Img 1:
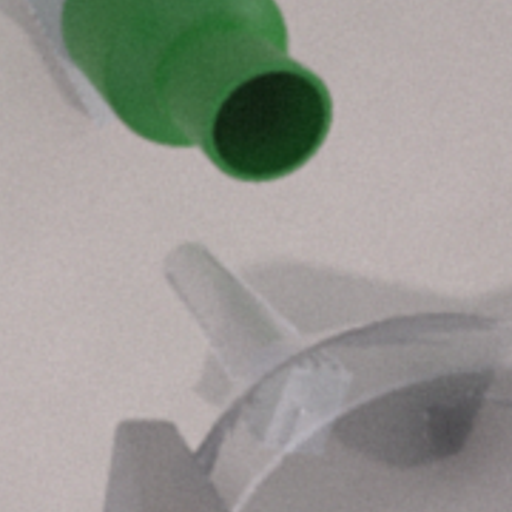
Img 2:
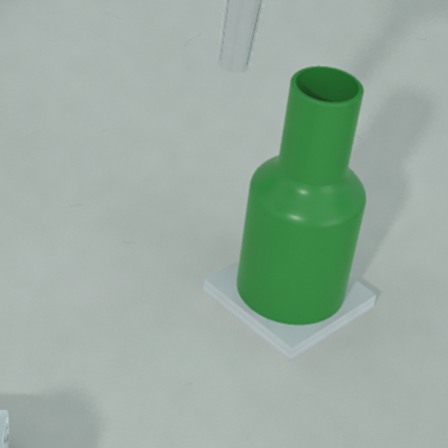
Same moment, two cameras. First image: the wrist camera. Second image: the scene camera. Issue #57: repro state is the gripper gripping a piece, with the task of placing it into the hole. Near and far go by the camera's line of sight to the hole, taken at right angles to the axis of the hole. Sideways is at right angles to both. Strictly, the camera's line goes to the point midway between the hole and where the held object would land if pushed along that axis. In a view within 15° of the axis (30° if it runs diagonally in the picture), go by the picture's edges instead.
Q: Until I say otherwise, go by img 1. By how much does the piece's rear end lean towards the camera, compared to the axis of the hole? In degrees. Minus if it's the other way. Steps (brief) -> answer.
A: If it were straight, the piece would be seen about 33° from end-on
It's seen about 31° from end-on
Its rear end leans 33 - 31 = 2° nearer to the camera, so its tip points further from the camera
=> +2

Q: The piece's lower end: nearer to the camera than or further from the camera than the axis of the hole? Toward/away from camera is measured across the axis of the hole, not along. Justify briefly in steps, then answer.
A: Img 1: tip at (189, 266), hole at (268, 124)
Img 2: tip at (233, 63), hole at (327, 84)
Let g be the gap along the axis, d the offset away from img 1's camera, and s the offset to the right in img 1
s ≈ -23.0 mm
In img 1 it looks 7.4 mm out along the axis: 0.49 g + 0.86 d + 0.11 s = 7.4
In img 2 it looks 1.2 mm out along the axis: 0.86 g - 0.46 d - 0.22 s = 1.2
Solving: g = 1.3 mm, d = 10.8 mm
=> Further

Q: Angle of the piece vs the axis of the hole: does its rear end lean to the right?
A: Yes
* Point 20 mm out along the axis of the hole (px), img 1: (324, 172)
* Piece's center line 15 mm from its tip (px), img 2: (242, 13)
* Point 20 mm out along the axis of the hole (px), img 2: (339, 16)
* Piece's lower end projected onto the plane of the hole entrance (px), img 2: (233, 67)
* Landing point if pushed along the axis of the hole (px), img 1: (187, 263)
